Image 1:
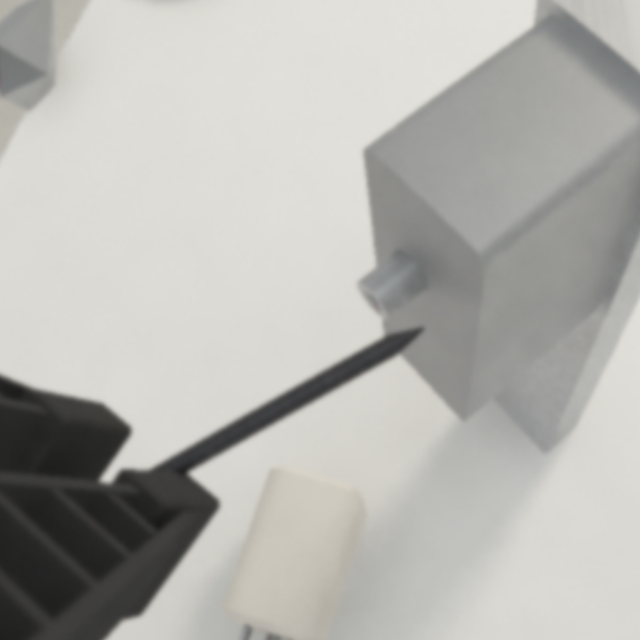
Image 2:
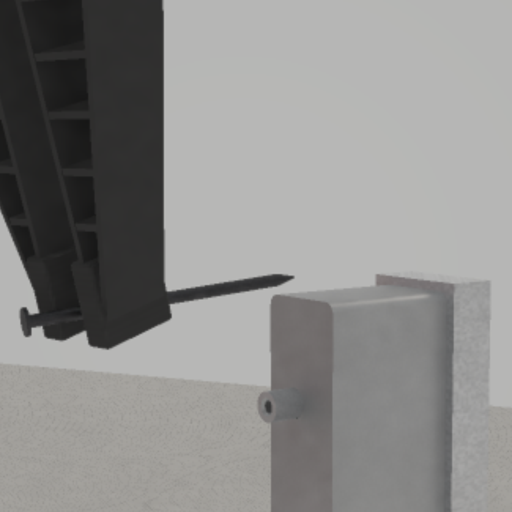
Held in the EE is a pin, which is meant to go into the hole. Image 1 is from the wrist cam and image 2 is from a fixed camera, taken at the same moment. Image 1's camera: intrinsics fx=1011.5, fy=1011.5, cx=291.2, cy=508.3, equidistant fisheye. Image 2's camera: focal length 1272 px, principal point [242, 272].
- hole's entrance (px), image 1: [372, 301]
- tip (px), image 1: [424, 327]
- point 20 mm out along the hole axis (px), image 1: [277, 378]
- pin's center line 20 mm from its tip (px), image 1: [282, 406]
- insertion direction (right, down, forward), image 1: [0.77, -0.64, 0.04]
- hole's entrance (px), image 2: [266, 407]
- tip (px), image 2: [294, 277]
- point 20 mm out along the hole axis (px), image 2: [200, 417]
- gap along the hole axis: 6.2 mm
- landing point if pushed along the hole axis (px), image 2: [315, 275]
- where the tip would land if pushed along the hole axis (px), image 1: [461, 297]
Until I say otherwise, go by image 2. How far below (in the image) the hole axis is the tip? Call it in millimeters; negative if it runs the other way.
-30.6
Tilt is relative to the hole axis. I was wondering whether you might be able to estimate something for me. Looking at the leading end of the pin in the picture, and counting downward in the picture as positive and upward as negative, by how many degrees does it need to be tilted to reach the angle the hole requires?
+4°
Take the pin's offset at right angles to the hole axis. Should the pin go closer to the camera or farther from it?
Farther
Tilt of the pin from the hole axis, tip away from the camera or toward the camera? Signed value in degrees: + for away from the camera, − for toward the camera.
-14
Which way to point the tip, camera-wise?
Away from the camera.
